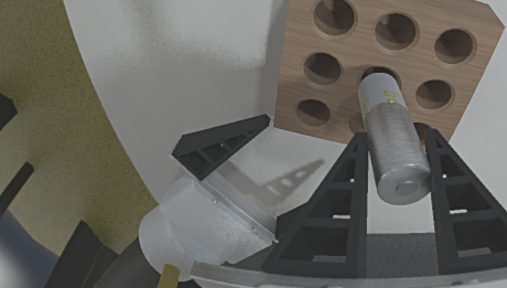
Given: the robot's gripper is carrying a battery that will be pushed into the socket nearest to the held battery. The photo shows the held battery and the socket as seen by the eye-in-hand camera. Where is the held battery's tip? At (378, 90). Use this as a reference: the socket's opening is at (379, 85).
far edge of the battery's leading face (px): (378, 107)
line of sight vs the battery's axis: 31 deg
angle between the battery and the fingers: 10 deg
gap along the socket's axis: 12.0 mm
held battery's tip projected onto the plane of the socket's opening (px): (378, 77)
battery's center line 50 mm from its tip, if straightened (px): (376, 161)
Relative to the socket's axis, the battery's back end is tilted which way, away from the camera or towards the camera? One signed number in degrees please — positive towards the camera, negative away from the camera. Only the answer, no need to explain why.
6
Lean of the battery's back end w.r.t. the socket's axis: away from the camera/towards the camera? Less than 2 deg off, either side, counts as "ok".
towards
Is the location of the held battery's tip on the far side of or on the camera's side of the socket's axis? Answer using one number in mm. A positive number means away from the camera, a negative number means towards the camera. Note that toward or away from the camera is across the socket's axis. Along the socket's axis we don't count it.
-5.0
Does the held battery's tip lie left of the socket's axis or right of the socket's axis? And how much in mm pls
left, 0.4 mm
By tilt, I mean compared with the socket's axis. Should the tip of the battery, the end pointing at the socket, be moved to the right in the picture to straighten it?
Yes
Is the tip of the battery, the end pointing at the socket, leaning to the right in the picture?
No
